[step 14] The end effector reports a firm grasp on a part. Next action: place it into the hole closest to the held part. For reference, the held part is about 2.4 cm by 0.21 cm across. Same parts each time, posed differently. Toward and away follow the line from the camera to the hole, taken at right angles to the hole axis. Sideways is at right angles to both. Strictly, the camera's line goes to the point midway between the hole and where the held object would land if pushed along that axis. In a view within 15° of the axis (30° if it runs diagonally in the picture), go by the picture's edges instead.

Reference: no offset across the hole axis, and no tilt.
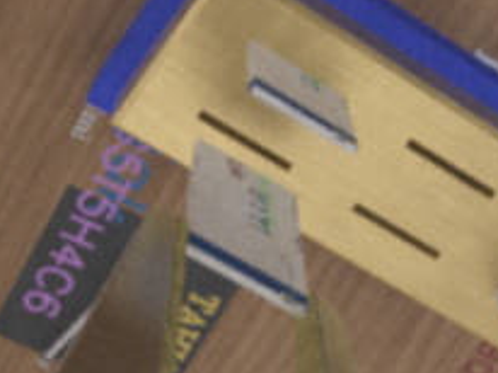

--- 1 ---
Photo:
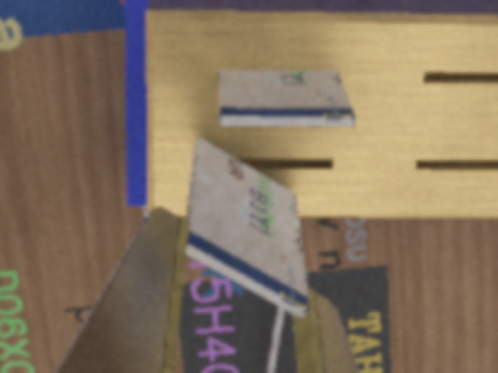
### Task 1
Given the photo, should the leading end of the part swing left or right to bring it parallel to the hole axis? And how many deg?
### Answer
left, 2 deg
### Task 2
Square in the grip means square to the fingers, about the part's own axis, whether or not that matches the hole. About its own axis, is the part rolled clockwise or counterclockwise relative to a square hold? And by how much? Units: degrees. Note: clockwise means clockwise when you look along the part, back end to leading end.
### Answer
0 deg
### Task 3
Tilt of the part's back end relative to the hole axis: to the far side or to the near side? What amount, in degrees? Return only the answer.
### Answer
far side, 3 deg
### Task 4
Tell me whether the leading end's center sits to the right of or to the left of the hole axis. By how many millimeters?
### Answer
left, 6.2 mm

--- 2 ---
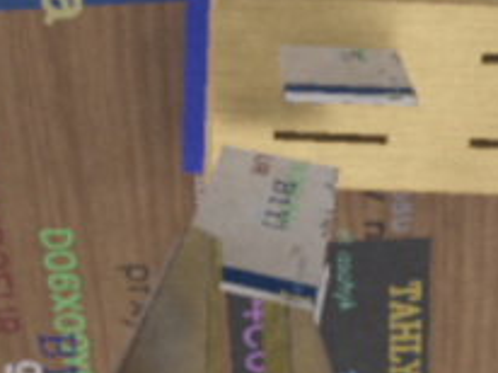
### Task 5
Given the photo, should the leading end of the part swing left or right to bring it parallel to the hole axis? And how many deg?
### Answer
left, 15 deg
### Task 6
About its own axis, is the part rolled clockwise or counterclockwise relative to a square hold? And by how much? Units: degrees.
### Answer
counterclockwise, 32 deg
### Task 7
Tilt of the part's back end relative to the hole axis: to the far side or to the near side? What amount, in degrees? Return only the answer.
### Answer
far side, 7 deg
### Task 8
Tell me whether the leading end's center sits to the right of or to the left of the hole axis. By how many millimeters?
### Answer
left, 10.9 mm

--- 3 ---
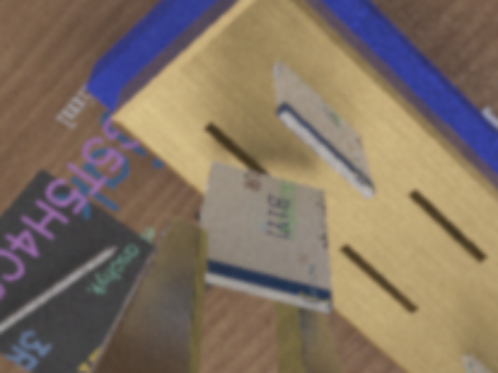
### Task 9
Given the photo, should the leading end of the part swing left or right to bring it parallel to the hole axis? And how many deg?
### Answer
left, 3 deg
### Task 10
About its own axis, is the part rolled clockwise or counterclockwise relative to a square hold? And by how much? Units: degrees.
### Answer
counterclockwise, 20 deg
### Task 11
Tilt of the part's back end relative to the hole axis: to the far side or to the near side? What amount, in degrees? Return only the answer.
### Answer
near side, 1 deg
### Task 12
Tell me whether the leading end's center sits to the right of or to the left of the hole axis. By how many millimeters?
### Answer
right, 3.7 mm

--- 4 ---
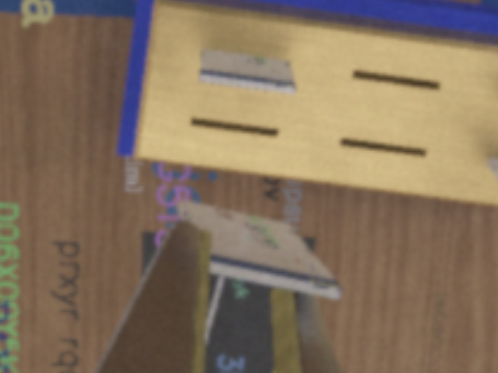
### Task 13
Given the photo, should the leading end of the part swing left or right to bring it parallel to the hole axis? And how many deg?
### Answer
right, 12 deg
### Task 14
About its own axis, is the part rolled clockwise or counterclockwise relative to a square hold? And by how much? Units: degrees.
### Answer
counterclockwise, 16 deg
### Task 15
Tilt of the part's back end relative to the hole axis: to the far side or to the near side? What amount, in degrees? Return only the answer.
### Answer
near side, 10 deg
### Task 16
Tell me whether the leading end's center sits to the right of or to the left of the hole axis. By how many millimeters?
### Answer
left, 0.8 mm

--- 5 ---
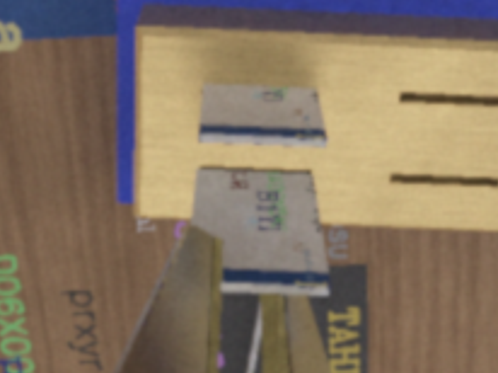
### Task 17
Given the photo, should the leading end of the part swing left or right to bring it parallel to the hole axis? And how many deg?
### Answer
0 deg
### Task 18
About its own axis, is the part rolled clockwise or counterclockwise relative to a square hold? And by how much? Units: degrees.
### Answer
counterclockwise, 31 deg
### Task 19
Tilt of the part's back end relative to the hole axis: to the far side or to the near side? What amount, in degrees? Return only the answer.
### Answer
0 deg
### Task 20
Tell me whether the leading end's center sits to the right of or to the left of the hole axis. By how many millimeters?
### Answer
left, 0.2 mm

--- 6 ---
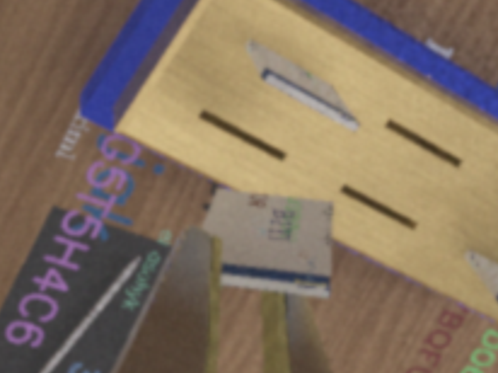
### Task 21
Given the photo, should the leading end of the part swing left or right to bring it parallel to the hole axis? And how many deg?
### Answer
left, 15 deg
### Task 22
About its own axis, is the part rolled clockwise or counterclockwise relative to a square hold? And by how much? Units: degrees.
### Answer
counterclockwise, 31 deg
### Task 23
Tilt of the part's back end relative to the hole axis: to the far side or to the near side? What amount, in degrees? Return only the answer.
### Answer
near side, 14 deg
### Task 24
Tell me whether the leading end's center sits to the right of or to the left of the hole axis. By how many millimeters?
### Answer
right, 1.1 mm

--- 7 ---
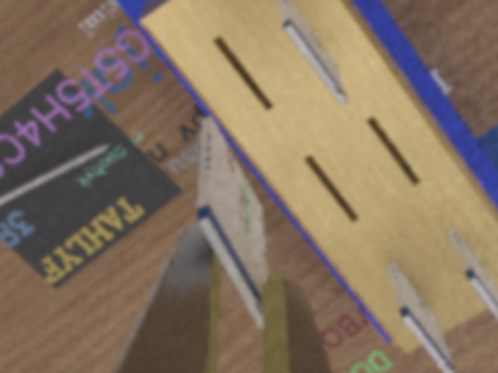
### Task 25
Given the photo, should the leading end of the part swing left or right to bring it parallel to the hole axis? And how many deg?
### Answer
0 deg
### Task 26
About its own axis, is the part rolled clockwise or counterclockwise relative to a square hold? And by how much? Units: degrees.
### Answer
clockwise, 30 deg
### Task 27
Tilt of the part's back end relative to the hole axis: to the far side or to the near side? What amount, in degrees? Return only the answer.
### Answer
0 deg
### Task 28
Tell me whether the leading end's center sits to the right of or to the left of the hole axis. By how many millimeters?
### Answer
left, 3.2 mm
